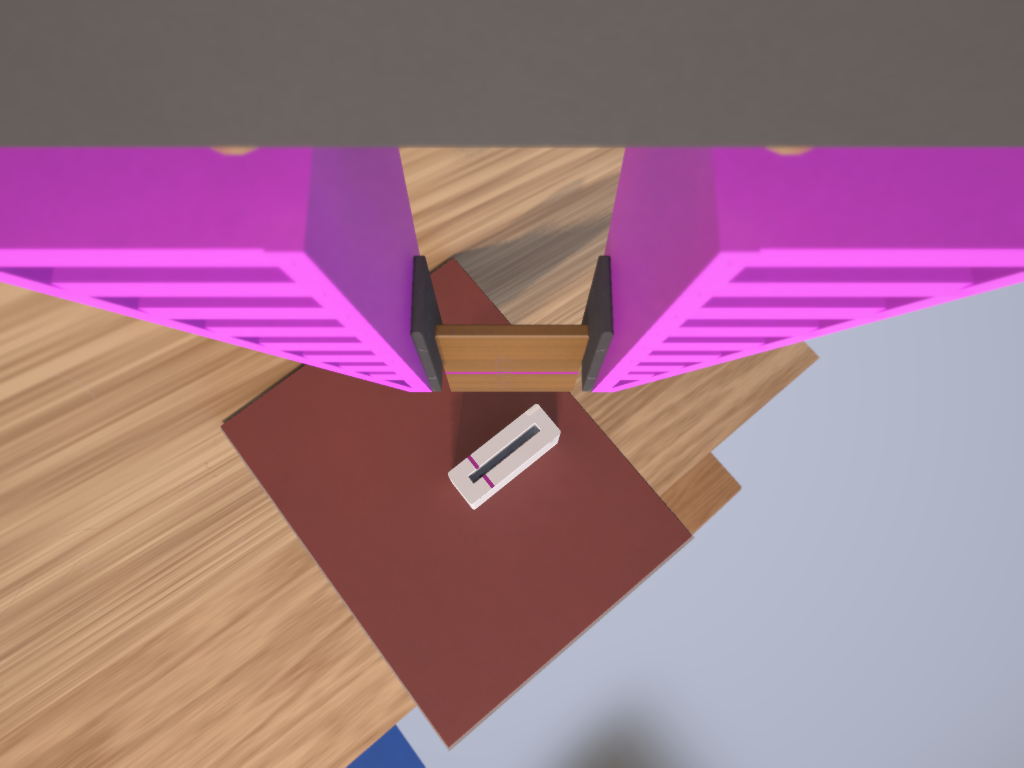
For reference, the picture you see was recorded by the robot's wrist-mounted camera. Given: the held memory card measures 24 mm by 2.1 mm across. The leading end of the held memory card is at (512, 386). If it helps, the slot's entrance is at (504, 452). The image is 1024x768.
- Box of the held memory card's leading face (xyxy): [451, 381, 572, 391]
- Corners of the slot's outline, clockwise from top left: (468, 476), (534, 423), (540, 430), (473, 483)
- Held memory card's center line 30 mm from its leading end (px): (512, 334)
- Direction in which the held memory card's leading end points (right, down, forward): [0.00, 0.28, 0.96]
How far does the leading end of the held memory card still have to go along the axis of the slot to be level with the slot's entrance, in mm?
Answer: Can't tell exactly when looking along the axis: about 65 to 87 mm. A look from the side would help.
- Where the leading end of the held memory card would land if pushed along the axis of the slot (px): (512, 451)
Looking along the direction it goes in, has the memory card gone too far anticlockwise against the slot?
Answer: No
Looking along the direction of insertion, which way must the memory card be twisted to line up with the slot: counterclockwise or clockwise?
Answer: counterclockwise
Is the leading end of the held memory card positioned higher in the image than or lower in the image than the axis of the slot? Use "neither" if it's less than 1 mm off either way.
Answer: neither
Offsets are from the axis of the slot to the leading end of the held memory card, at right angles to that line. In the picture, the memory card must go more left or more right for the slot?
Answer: More left
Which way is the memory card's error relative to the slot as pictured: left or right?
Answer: Right
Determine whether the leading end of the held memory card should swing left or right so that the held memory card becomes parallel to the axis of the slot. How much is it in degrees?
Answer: 0.0°
